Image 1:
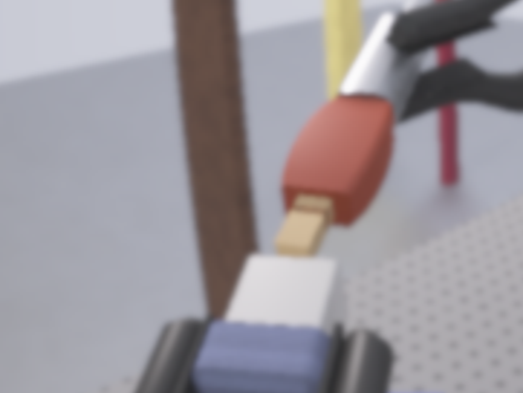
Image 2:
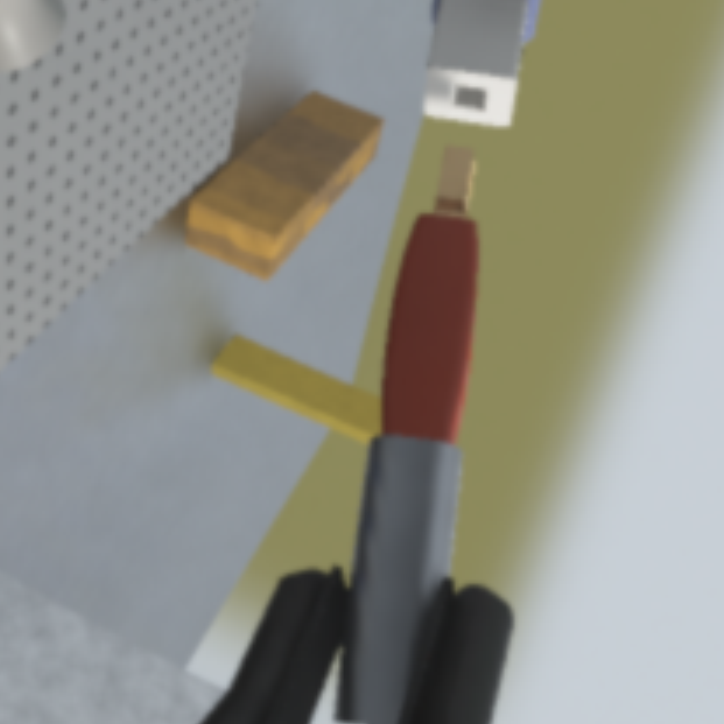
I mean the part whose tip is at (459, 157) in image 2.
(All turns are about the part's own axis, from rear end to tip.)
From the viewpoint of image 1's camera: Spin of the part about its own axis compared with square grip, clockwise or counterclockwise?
counterclockwise

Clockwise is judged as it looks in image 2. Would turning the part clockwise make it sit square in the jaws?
no
